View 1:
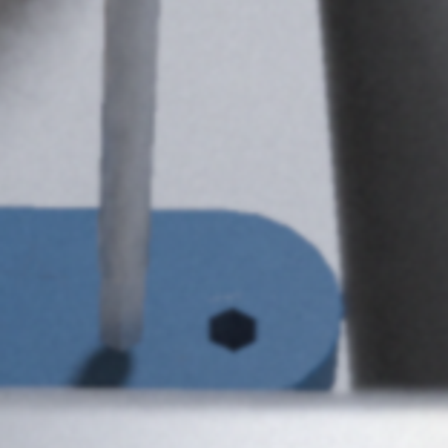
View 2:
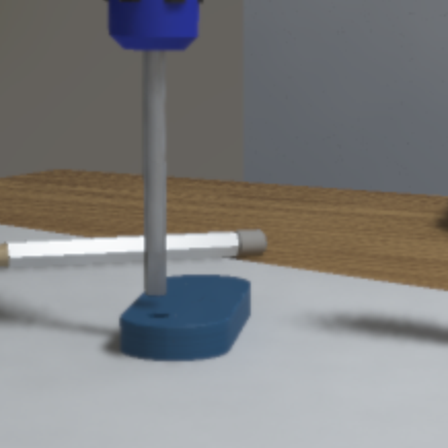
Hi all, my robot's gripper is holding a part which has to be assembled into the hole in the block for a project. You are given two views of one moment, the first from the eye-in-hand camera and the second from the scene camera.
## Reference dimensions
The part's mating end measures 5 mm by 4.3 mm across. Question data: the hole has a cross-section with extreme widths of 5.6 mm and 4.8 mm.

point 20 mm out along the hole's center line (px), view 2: (157, 224)
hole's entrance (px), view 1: (232, 329)
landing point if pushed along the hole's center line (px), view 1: (120, 348)
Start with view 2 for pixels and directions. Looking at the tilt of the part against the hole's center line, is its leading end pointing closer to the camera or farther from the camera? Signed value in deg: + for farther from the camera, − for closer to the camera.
1
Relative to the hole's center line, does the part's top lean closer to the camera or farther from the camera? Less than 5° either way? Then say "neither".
neither
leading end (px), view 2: (155, 295)
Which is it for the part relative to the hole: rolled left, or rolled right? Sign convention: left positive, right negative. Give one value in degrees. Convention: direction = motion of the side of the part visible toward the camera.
0
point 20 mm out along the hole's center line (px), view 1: (239, 191)
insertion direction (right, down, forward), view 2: [-0.02, 0.97, 0.23]
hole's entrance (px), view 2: (158, 315)
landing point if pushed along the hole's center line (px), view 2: (155, 305)
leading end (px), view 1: (120, 332)
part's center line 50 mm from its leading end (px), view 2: (154, 68)
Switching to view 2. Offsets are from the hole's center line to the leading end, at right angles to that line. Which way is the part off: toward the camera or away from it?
Away from the camera, 11.4 mm.
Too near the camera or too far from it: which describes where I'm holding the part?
Too far from it.
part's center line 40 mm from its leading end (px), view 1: (131, 33)
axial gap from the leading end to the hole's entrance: 2.5 mm
